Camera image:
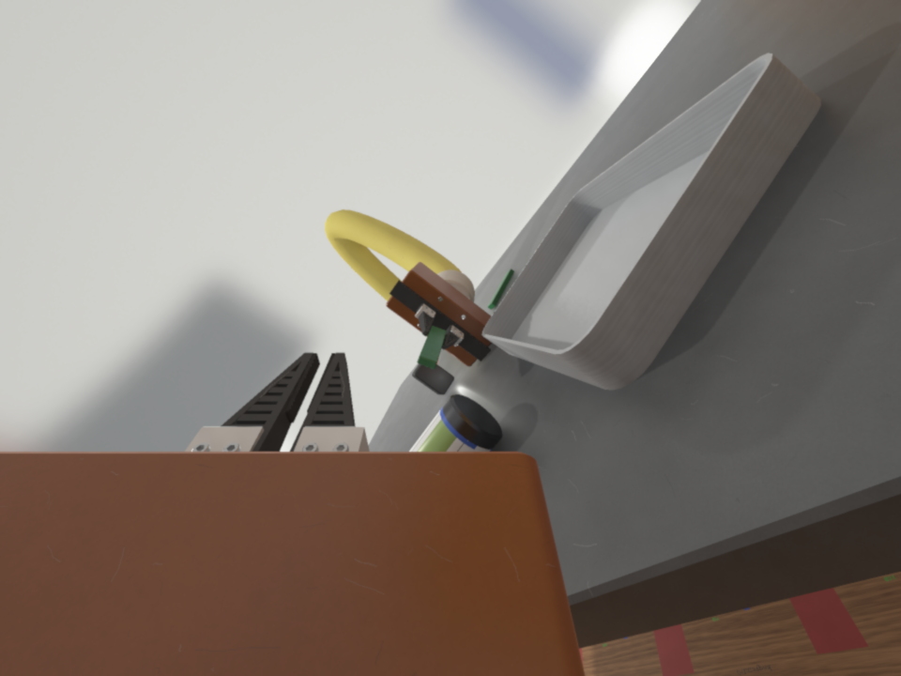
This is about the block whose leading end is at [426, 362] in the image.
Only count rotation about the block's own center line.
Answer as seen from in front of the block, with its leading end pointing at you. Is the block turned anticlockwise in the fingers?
yes
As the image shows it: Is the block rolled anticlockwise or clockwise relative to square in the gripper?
anticlockwise
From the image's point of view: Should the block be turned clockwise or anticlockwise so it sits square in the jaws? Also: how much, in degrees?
clockwise, 17°
